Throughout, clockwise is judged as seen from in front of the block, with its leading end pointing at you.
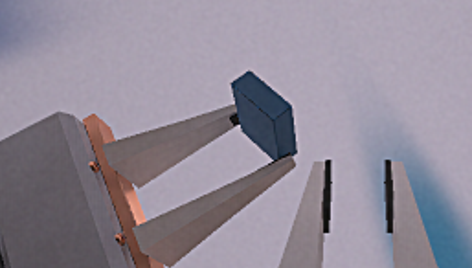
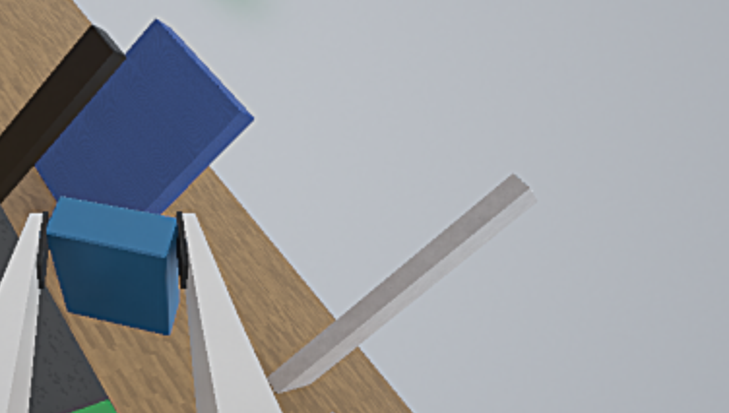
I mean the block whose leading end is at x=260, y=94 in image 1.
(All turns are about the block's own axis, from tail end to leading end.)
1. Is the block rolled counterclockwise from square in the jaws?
yes
